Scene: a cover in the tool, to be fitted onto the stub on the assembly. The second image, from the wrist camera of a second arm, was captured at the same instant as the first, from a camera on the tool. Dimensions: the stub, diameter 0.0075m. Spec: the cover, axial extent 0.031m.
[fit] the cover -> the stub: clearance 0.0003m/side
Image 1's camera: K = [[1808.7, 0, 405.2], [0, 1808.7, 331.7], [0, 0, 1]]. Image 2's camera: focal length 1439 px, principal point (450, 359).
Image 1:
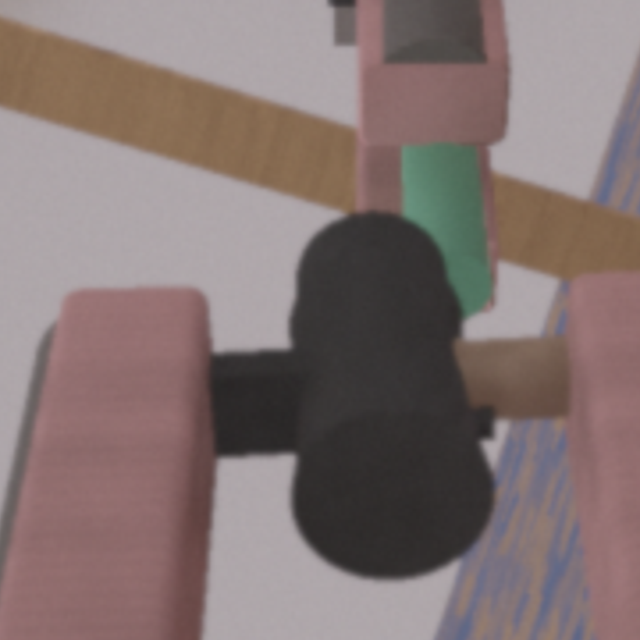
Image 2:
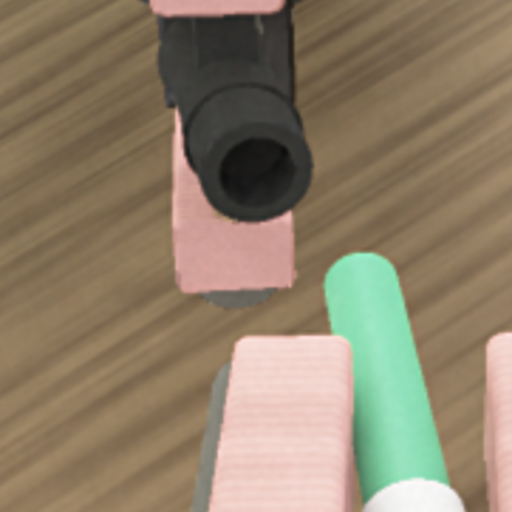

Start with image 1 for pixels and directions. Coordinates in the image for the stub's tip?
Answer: (450, 288)
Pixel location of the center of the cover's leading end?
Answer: (371, 277)
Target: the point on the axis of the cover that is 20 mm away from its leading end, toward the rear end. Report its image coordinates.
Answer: (384, 409)
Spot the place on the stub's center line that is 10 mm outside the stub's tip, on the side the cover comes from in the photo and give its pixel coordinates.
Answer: (455, 355)
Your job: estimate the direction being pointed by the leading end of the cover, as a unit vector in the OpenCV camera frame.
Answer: [-0.06, -0.49, 0.87]
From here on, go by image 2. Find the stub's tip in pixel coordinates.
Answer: (361, 284)
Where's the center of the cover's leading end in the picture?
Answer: (257, 173)
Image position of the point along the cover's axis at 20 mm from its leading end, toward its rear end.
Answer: (226, 95)
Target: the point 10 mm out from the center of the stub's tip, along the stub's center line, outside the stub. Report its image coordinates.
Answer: (349, 232)
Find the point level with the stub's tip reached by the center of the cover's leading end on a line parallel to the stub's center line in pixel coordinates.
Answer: (264, 232)
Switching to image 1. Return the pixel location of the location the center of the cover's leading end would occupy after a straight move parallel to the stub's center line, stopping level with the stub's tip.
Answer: (369, 198)
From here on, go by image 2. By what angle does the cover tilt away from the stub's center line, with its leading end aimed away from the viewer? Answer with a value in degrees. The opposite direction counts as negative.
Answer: -1
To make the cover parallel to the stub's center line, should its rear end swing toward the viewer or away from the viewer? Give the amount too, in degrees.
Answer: Toward, 1 degree
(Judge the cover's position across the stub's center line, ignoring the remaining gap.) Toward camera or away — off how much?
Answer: 7.9 mm toward the camera.
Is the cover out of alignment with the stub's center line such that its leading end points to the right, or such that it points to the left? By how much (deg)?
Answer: Right, 7 degrees
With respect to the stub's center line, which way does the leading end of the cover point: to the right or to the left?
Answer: Right
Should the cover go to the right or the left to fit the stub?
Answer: It should go to the right.
